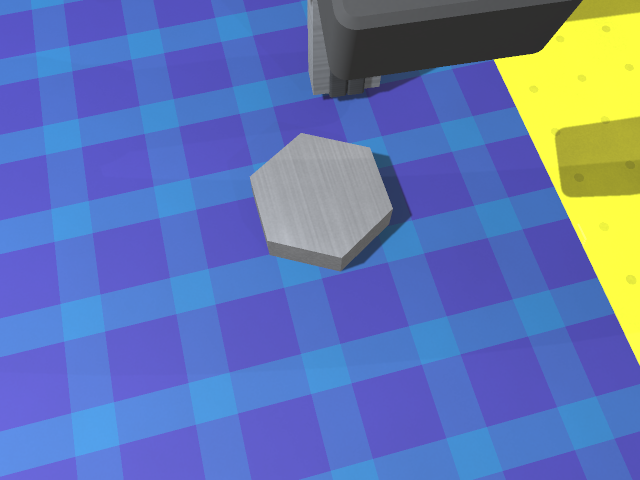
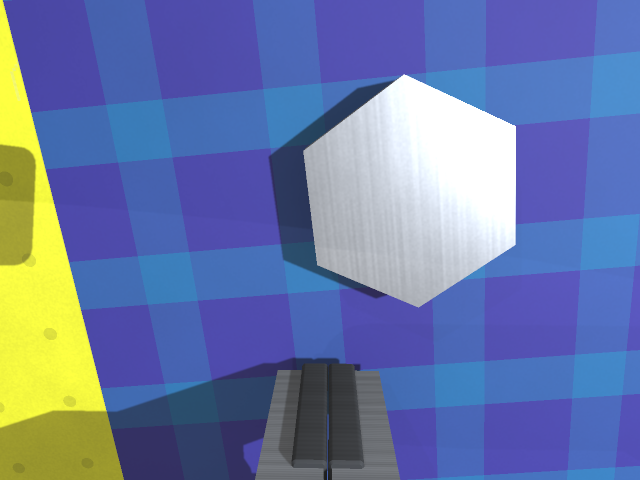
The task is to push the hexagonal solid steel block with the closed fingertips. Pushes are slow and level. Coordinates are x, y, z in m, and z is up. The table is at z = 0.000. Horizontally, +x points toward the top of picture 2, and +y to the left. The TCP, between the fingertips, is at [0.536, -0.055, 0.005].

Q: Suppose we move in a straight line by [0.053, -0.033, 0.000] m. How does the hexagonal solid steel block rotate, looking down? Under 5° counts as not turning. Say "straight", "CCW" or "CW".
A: CCW

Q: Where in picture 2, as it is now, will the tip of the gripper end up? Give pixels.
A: [466, 196]

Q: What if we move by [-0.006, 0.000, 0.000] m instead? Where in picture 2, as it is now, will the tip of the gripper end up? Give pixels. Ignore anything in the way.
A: [328, 407]
